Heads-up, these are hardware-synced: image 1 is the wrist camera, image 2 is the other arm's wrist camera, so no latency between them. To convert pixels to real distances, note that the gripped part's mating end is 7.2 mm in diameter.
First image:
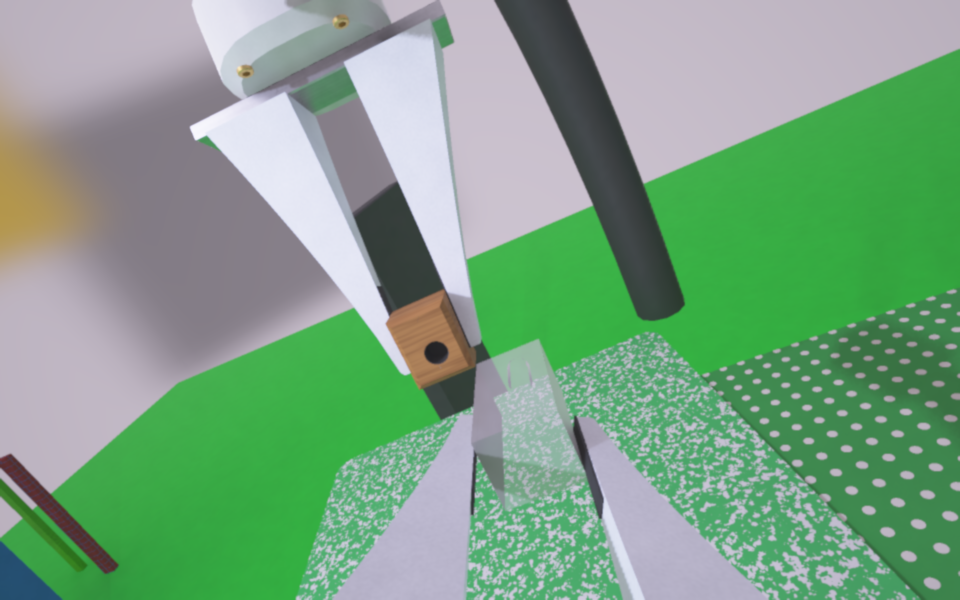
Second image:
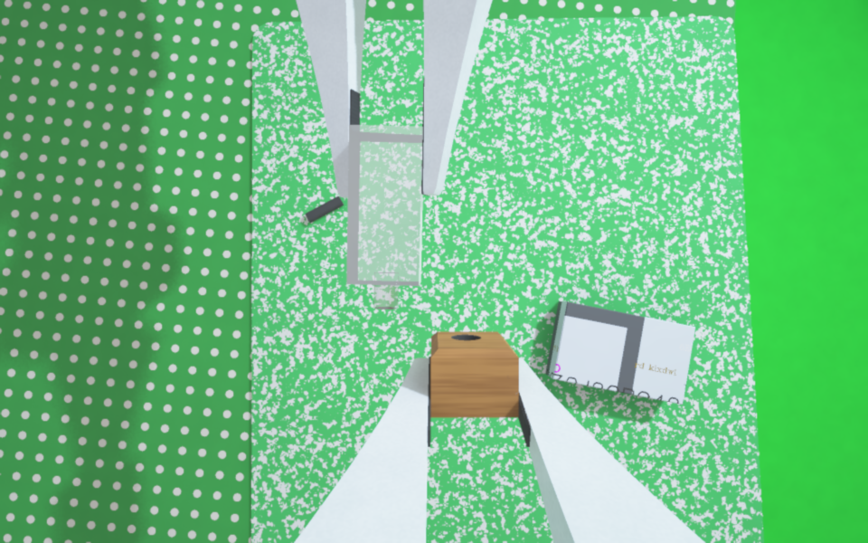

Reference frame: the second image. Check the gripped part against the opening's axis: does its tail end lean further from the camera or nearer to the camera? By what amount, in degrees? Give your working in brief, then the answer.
If it were straight, the gripped part would be seen about 82° from end-on
It's seen about 83° from end-on
Its tail end leans 83 - 82 = 1° further from the camera, so its tip points nearer to the camera
=> Further, 1°

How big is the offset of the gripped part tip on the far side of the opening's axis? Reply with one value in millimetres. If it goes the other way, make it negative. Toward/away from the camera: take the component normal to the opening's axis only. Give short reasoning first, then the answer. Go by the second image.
The second image: tip at (385, 308), opening at (466, 337)
The first image: tip at (518, 368), opening at (436, 352)
Let g be the gap along the axis, d the offset away from the second image's camera, and s the offset to the right in the second image
s ≈ -22.7 mm
In the second image it looks 8.3 mm out along the axis: 0.98 g + 0.2 d + 0.02 s = 8.3
In the first image it looks 26.3 mm across the axis (right is positive): 0.65 d - 0.76 s = 26.3
Solving: g = 6.1 mm, d = 13.9 mm
=> +13.9

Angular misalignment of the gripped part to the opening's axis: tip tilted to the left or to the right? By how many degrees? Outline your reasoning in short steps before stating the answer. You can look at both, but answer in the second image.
Tip at (385, 308)
50 mm back along its center line: (389, 138)
If it were straight, that would be at (384, 138)
The difference has a component of 4.1 px to the right
At about 3.42 px/mm, that's 4.1 / 3.42 = 1.2 mm
Its tail end leans asin(1.2 / 50) = 1° that way, so its tip points to the left
=> Left, 1°

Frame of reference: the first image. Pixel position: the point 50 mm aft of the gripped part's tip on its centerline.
(530, 459)

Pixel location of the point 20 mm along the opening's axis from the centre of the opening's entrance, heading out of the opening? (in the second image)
(466, 263)

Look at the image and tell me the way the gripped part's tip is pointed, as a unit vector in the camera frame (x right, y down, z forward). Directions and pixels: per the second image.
[-0.02, 1.00, 0.04]

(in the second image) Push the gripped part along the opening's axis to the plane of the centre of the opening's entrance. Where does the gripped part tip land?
(385, 328)

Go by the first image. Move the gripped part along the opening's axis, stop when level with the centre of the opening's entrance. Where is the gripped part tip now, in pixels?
(517, 361)

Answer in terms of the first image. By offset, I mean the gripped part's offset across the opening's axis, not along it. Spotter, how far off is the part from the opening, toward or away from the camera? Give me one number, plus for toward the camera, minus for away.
-1.8 mm

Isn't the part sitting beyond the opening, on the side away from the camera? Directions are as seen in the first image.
Yes
